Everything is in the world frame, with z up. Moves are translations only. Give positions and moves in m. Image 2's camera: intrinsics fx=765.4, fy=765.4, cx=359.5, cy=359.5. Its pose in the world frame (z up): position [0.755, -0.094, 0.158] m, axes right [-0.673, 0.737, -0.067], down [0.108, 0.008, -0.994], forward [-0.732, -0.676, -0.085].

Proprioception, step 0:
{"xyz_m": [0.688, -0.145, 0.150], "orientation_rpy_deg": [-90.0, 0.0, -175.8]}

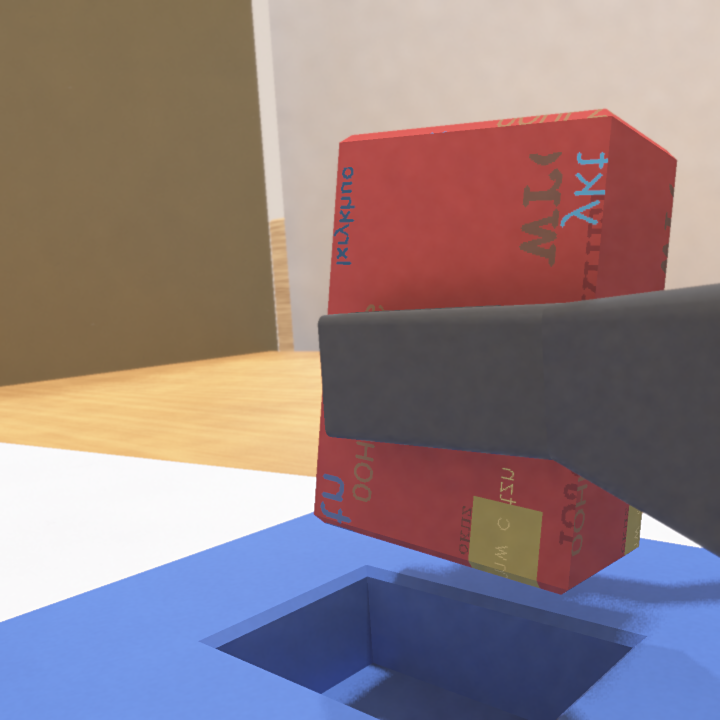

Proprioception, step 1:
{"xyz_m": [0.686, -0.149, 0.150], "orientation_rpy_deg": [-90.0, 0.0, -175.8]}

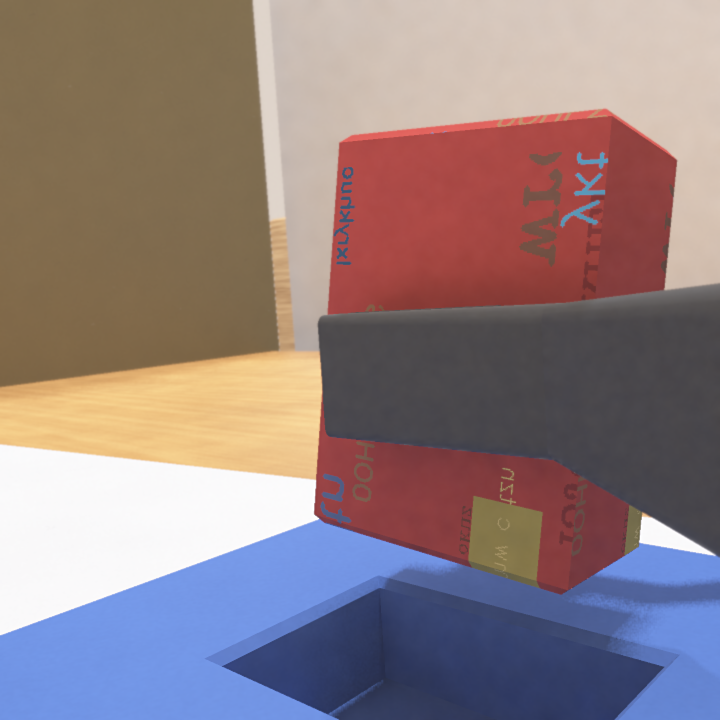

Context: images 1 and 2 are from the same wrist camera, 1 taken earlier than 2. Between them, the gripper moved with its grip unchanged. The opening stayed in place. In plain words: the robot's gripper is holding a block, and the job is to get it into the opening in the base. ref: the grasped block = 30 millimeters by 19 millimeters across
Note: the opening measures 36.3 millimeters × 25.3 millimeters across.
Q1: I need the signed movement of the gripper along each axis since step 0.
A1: [-0.002, -0.004, 0.000]
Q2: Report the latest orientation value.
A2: [-90.0, 0.0, -175.8]
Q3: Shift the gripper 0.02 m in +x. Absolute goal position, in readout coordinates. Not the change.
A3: [0.706, -0.149, 0.150]
